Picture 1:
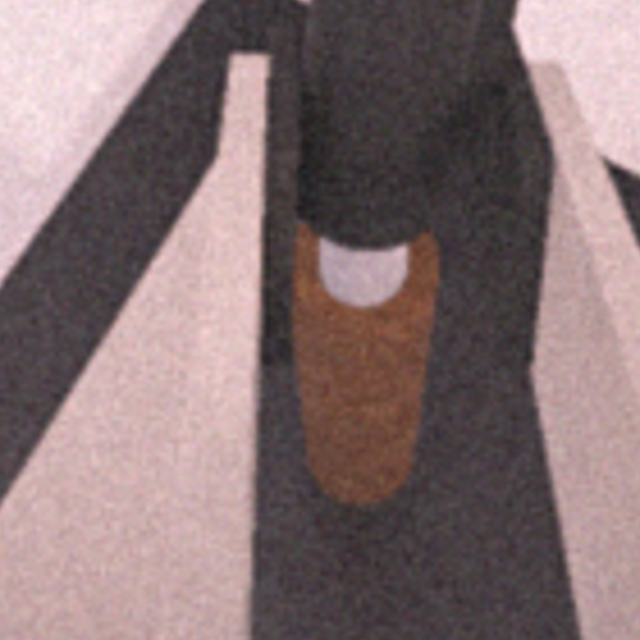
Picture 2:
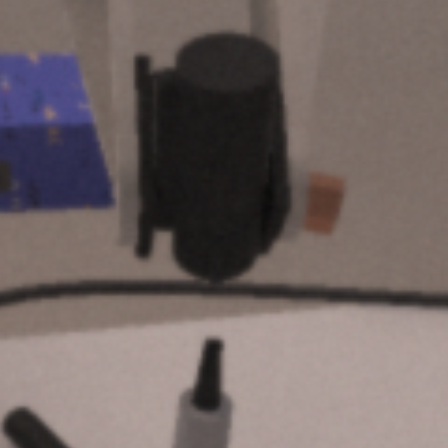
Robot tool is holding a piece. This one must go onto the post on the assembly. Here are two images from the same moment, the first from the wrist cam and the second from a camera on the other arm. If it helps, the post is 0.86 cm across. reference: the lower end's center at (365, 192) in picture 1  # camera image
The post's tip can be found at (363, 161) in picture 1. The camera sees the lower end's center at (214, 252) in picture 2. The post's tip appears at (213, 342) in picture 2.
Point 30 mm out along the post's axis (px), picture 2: (240, 133)
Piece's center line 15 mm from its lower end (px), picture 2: (220, 164)
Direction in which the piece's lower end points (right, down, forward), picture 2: [0.04, 0.63, 0.78]
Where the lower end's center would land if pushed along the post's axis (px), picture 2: (207, 314)
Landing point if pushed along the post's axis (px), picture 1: (364, 237)
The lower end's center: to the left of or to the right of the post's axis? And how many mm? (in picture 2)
1 mm left
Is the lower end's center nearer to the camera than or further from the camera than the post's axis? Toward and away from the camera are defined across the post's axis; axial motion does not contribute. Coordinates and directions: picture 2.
Further
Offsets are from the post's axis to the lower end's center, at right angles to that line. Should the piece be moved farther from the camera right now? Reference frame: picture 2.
No
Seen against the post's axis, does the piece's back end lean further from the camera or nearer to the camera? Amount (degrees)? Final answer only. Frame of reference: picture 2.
15° nearer
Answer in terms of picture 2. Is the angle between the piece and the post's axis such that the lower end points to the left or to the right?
Right
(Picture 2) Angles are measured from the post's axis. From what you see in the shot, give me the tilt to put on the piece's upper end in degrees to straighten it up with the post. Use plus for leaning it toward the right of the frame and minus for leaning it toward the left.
2°
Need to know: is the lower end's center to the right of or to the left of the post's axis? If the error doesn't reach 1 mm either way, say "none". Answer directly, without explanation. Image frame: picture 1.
none
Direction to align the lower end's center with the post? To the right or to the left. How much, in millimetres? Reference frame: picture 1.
0 mm
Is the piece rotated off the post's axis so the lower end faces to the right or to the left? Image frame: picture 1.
Left
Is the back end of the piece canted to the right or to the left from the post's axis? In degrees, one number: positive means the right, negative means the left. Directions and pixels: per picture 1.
+5
